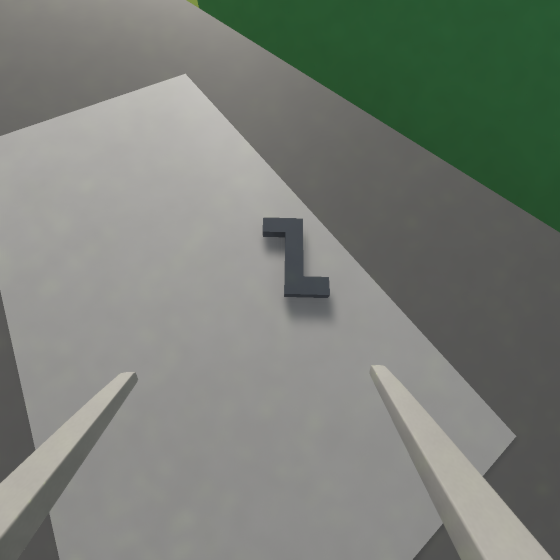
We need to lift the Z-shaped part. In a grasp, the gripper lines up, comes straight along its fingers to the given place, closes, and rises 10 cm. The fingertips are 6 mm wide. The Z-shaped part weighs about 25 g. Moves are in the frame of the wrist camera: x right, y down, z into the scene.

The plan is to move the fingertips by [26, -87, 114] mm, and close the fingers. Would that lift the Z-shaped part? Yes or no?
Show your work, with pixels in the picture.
Open fingertips: [242, 233] and [346, 231]
Their height above the table: 30 mm
Way in: clear.
Between the pads: nothing. They close 26 mm to the side of it.
Answer: No

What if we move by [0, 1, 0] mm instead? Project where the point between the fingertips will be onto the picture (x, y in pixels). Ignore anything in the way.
[254, 374]

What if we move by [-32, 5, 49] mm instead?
[215, 347]

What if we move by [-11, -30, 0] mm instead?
[228, 304]

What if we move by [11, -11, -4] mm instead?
[280, 351]

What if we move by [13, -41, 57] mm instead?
[282, 280]

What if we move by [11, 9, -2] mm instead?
[279, 395]

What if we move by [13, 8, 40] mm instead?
[282, 356]

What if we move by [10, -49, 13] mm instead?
[277, 263]
